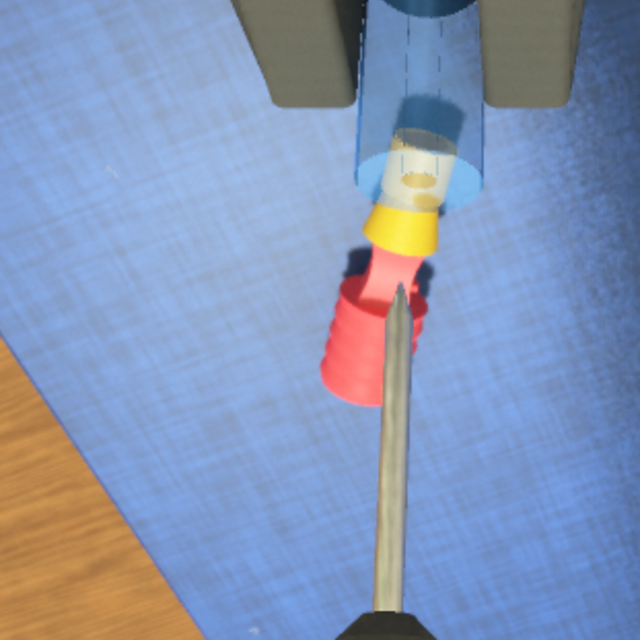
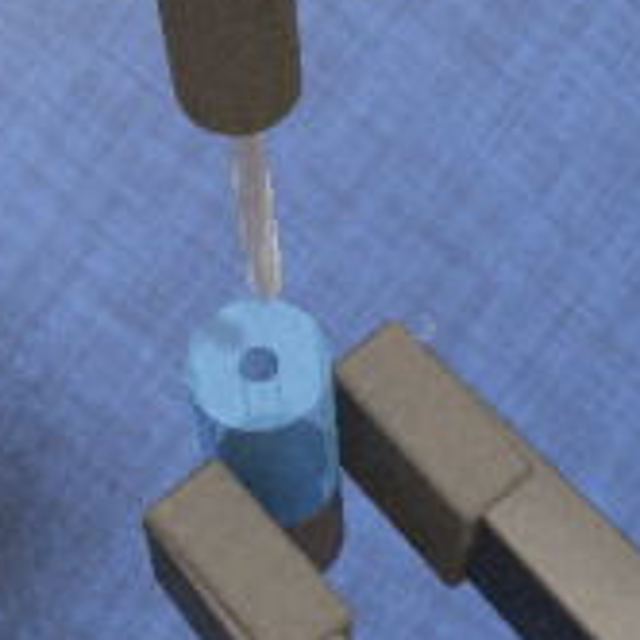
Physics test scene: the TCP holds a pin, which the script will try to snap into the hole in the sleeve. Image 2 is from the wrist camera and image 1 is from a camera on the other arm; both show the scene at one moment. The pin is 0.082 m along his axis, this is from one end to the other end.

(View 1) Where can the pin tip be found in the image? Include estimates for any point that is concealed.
(400, 282)

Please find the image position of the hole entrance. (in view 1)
(419, 182)

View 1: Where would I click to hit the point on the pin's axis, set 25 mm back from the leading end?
(389, 570)

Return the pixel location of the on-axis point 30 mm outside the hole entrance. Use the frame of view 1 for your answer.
(407, 509)

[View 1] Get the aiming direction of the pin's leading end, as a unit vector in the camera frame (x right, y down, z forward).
[0.00, -0.95, 0.32]

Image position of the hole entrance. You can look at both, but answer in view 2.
(257, 363)

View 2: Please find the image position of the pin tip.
(268, 304)

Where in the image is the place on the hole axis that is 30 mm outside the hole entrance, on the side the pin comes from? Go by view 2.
(227, 169)

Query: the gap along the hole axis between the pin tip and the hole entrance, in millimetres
10 mm

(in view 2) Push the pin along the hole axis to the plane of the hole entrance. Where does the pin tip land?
(276, 362)

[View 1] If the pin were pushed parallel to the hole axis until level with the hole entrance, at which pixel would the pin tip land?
(405, 177)

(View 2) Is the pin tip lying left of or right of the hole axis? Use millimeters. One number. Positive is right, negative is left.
1

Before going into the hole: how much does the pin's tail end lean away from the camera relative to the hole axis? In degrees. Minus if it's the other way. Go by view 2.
0.0

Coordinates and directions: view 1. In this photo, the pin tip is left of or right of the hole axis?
Left

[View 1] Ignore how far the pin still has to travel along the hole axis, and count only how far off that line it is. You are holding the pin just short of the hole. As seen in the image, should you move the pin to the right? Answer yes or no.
Yes
